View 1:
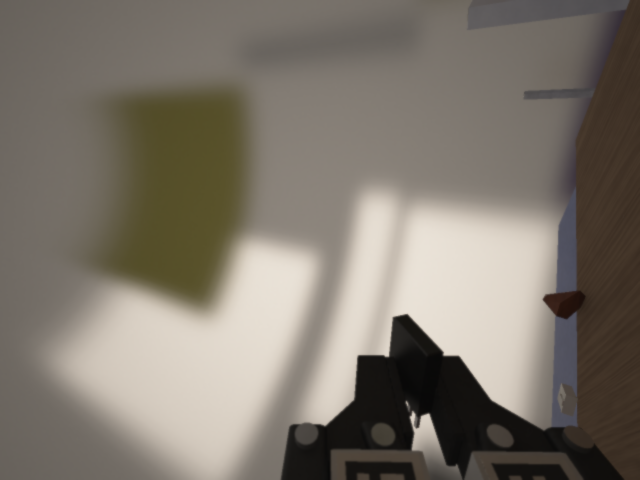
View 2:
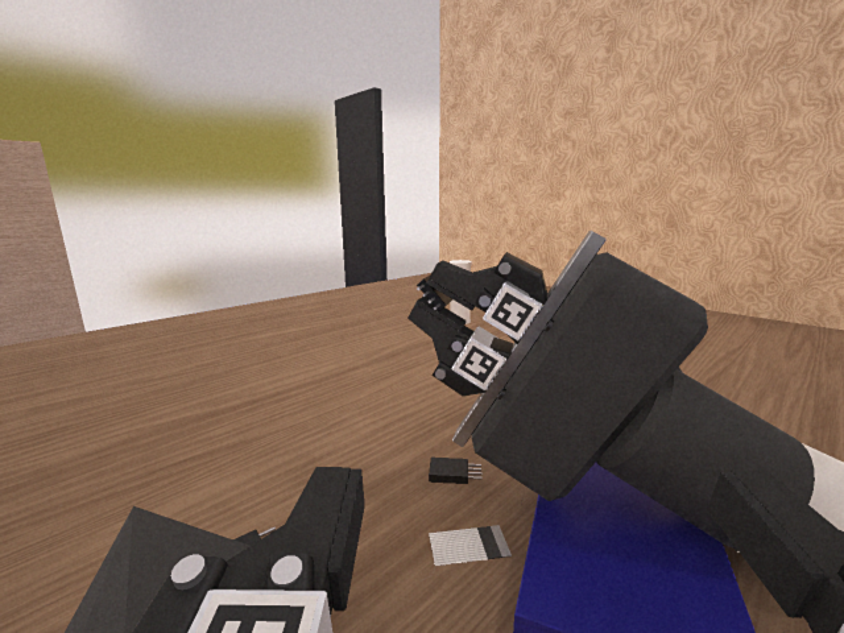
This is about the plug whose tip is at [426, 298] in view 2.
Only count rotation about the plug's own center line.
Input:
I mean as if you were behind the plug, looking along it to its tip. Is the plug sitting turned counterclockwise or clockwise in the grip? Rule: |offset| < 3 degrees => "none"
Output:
counterclockwise

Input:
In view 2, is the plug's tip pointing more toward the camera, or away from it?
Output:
toward
